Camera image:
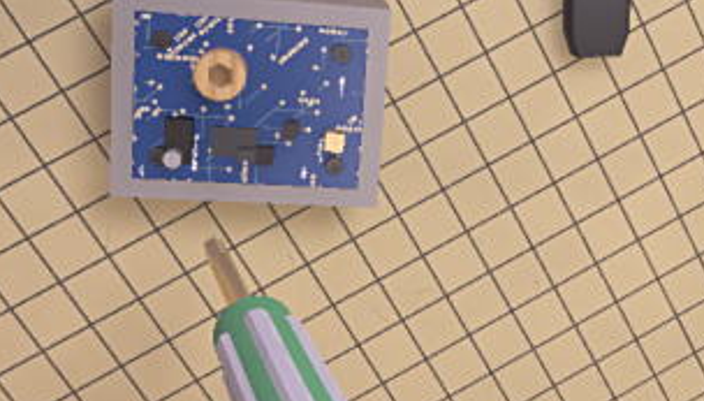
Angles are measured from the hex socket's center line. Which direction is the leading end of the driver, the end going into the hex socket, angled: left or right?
left

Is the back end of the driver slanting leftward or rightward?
It slants rightward.

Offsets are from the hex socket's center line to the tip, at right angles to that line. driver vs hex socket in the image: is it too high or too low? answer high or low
low

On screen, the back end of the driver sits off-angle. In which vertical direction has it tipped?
Down
